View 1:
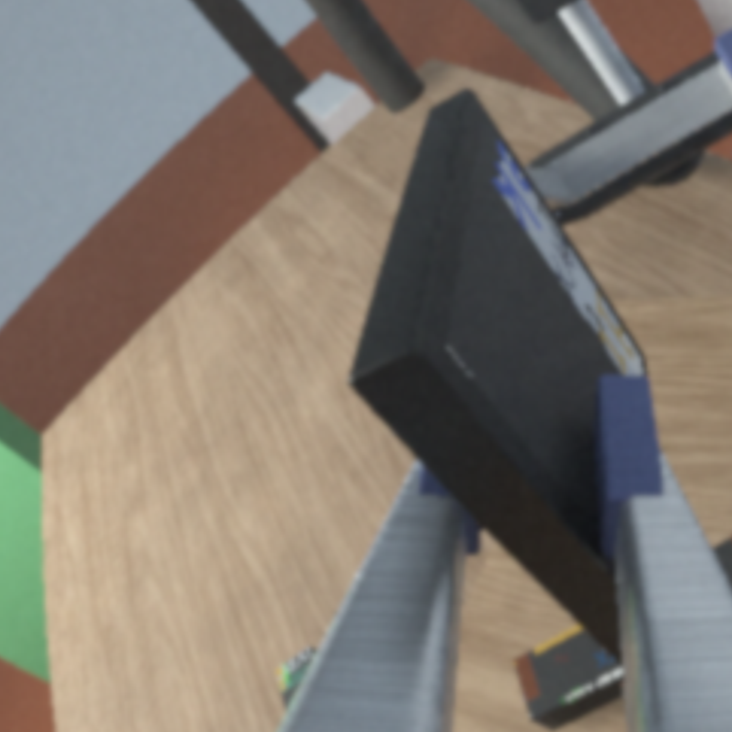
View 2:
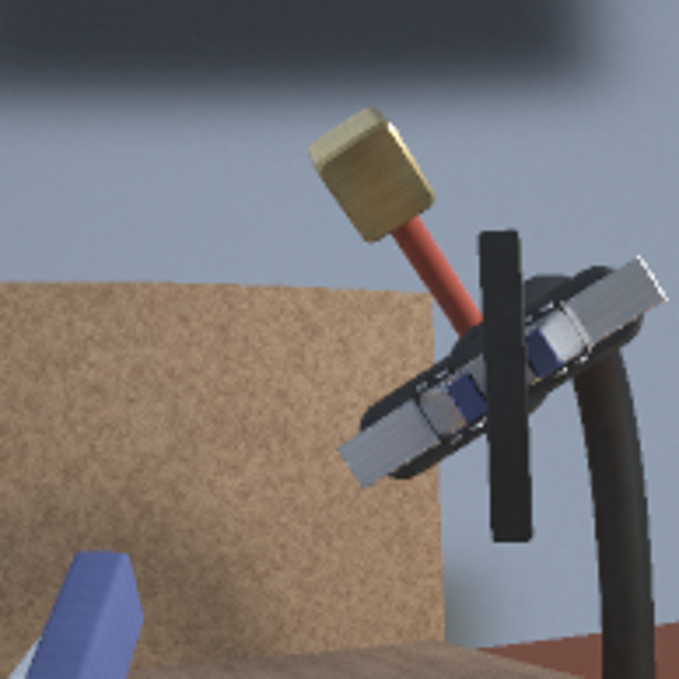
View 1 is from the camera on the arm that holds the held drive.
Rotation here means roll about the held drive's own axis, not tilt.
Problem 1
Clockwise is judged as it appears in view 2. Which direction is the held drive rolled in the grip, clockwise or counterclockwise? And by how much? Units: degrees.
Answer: 30° clockwise
